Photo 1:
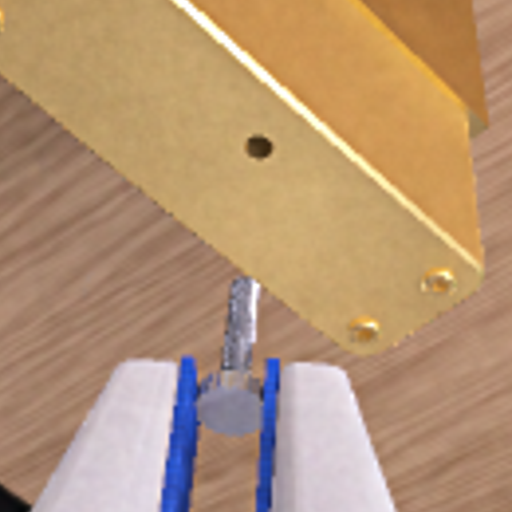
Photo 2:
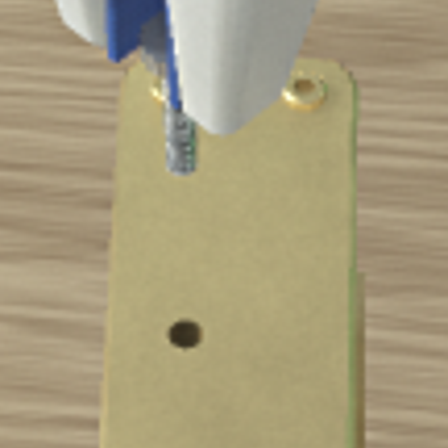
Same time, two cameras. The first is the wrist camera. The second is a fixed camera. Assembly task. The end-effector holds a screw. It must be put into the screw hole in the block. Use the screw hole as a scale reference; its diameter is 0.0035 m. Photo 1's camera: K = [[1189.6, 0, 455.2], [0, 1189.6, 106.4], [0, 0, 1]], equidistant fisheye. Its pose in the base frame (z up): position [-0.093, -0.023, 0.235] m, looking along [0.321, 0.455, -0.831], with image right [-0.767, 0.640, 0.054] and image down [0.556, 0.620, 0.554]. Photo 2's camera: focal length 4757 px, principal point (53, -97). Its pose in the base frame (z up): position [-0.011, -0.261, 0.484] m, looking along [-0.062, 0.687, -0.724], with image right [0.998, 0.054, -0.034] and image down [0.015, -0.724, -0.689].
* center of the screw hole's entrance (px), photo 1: (259, 147)
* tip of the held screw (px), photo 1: (244, 286)
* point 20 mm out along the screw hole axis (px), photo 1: (244, 254)
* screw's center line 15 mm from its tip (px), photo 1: (233, 389)
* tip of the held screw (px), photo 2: (181, 165)
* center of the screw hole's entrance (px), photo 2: (185, 334)
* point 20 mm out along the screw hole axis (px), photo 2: (182, 201)
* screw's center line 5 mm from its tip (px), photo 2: (180, 130)
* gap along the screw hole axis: 24.6 mm
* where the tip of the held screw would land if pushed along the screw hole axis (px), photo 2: (185, 330)
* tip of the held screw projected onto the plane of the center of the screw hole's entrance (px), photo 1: (262, 150)
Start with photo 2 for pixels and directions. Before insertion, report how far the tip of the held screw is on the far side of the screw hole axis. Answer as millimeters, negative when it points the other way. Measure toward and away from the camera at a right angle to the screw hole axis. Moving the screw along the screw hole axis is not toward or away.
0.6
